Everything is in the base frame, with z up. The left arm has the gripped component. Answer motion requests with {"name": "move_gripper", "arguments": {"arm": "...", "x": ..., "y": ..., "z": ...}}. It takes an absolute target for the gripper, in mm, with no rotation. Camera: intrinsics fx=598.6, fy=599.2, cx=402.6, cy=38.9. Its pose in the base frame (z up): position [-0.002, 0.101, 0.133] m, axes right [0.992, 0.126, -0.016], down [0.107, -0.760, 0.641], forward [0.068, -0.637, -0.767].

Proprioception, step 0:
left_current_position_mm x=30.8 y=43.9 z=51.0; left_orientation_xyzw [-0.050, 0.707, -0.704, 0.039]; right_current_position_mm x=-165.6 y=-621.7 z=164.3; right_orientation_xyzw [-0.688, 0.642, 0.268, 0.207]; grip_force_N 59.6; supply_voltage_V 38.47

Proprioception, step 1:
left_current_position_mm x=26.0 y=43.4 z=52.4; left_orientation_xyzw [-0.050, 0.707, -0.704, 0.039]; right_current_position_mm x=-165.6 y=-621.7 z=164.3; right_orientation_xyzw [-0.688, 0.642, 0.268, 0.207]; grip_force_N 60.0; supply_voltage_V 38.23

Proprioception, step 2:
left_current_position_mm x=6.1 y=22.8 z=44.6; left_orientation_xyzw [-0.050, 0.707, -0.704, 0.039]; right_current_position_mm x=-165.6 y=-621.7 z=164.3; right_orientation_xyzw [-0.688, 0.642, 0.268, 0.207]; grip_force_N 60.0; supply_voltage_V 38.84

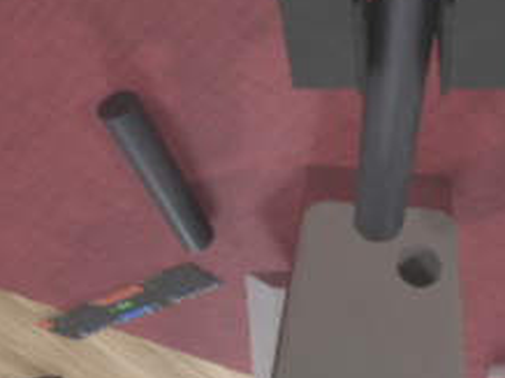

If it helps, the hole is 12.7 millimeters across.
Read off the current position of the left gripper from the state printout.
x=6.1 y=22.8 z=44.6
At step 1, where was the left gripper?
x=26.0 y=43.4 z=52.4
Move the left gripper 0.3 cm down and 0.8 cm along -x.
{"name": "move_gripper", "arguments": {"arm": "left", "x": -1.9, "y": 22.8, "z": 41.6}}
